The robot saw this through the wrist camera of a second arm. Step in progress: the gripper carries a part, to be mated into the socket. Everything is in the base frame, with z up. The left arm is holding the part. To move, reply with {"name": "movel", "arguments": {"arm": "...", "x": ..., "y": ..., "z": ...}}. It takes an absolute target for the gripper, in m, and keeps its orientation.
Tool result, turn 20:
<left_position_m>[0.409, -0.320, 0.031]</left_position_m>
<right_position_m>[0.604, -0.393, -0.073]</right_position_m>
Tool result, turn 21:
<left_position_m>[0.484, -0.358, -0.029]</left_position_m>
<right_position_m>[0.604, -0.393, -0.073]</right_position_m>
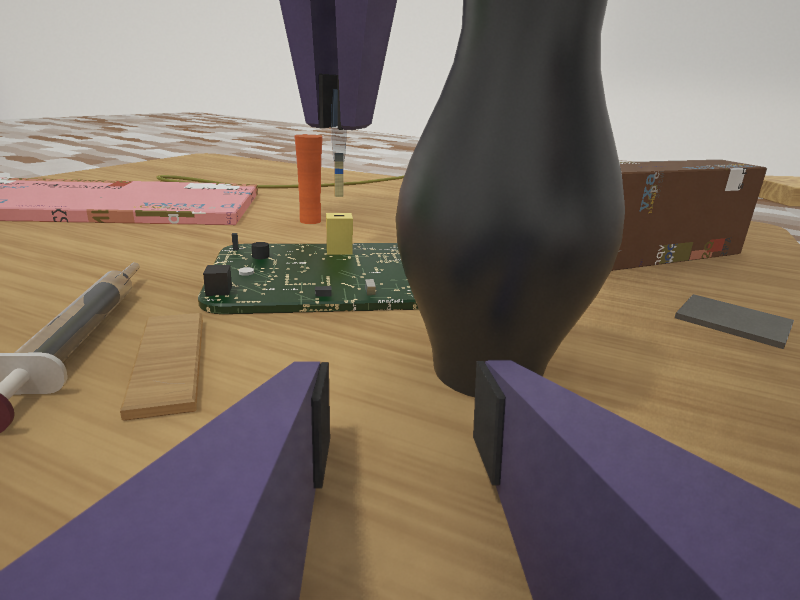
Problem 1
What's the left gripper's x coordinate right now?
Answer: 0.484 m
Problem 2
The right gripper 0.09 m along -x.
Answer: {"name": "movel", "arguments": {"arm": "right", "x": 0.514, "y": -0.393, "z": -0.073}}
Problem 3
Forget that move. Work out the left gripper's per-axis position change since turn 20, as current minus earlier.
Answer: [0.075, -0.038, -0.060]
